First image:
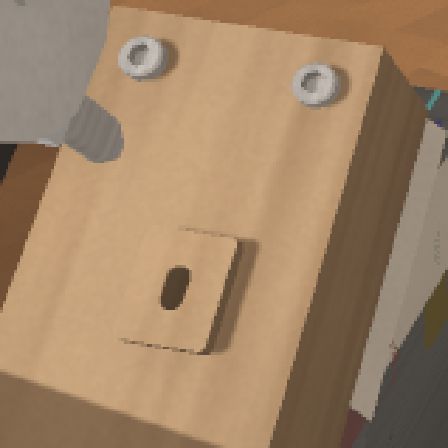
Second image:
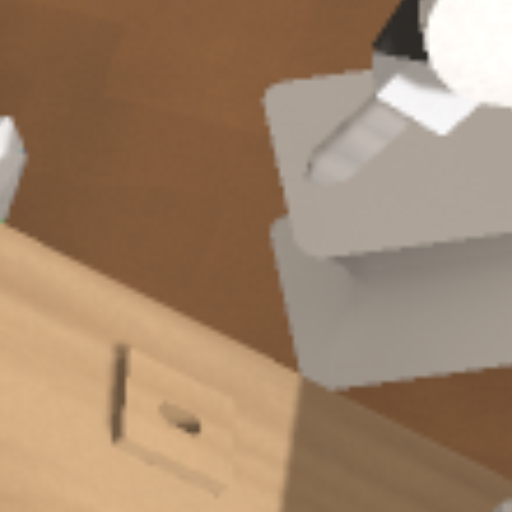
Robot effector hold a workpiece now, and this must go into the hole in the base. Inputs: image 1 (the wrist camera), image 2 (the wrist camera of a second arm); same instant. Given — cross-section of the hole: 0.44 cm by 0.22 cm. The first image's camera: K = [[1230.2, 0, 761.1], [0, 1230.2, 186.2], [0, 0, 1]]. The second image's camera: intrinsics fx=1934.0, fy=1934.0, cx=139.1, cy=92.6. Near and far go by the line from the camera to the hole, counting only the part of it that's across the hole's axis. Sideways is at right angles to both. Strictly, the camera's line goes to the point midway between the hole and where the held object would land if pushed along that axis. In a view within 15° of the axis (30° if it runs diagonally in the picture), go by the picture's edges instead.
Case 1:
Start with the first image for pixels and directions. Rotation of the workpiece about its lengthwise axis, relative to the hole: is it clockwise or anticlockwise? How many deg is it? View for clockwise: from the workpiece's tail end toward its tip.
clockwise, 1°
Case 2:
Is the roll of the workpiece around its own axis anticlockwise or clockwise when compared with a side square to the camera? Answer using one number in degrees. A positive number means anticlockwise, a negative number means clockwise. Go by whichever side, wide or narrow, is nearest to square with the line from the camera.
24
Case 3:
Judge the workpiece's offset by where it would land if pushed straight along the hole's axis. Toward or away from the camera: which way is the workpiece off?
Toward the camera
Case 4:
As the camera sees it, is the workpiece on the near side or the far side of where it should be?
the near side
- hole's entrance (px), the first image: [175, 287]
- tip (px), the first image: [118, 150]
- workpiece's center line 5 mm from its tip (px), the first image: [87, 127]
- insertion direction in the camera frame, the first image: [0.01, 0.31, 0.95]
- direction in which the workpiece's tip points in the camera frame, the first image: [-0.04, 0.30, 0.95]
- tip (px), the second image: [312, 181]
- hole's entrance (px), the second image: [180, 417]
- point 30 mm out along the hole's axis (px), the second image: [416, 233]
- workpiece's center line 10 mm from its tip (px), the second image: [396, 105]
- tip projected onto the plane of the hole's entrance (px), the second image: [126, 337]
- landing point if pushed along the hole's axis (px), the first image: [248, 237]
